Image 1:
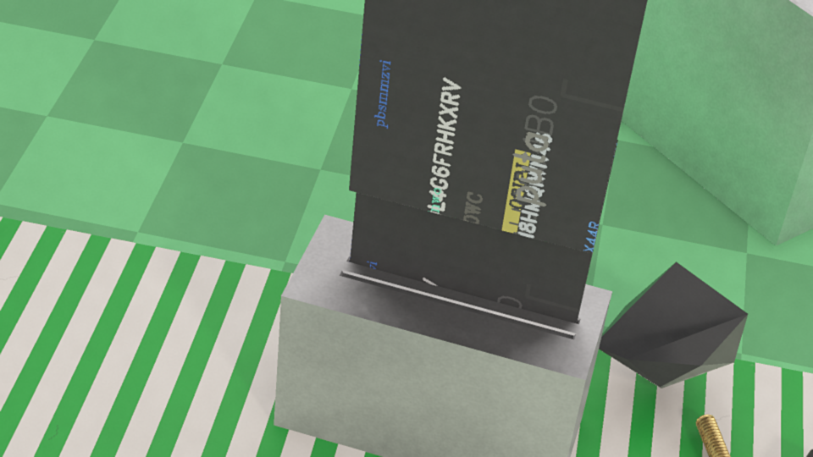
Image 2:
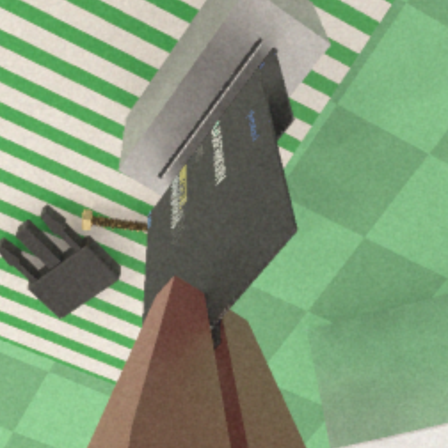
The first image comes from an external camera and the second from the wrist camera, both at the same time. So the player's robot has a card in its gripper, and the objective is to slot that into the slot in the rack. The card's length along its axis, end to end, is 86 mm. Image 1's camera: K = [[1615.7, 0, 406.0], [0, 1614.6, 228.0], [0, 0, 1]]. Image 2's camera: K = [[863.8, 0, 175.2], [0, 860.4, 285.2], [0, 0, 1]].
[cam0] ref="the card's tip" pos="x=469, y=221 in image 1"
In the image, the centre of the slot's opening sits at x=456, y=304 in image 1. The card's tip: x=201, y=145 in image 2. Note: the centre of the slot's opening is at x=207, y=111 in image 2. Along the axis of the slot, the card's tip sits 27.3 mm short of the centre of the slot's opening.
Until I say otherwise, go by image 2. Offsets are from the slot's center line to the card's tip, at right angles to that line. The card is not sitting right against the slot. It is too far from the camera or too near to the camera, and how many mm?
Too near to the camera, by 1.3 mm.
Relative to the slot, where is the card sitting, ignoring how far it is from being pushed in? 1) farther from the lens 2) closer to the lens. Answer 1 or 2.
2
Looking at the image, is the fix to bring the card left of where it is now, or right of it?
The fix is to bring it right.
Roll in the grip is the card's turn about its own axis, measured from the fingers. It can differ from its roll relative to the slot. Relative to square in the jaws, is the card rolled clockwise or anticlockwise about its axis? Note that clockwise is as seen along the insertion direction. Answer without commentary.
anticlockwise
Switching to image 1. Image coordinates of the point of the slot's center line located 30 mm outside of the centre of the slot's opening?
x=472, y=203
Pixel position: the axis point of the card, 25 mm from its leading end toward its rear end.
x=483, y=127
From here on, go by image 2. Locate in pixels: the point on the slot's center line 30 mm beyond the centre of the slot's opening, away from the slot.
x=210, y=153
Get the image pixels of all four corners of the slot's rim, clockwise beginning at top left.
x=257, y=41, x=260, y=43, x=163, y=176, x=159, y=174
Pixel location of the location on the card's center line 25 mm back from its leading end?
x=203, y=186
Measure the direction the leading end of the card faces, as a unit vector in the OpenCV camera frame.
[0.00, -0.56, 0.83]
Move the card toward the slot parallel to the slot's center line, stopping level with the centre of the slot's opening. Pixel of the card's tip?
x=199, y=108
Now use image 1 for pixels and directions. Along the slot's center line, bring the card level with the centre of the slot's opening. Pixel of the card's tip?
x=455, y=312
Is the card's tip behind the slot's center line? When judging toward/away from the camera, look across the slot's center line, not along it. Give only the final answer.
no
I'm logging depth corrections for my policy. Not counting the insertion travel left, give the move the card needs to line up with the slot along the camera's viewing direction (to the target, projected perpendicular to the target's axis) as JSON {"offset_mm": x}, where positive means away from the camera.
{"offset_mm": 2.8}
